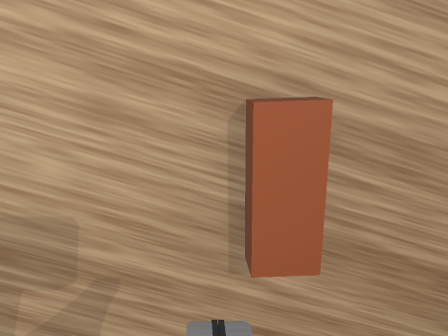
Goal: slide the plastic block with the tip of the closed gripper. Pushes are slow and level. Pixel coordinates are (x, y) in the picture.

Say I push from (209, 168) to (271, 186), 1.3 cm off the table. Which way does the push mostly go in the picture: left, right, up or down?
right

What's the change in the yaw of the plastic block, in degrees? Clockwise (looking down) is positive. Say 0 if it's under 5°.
0
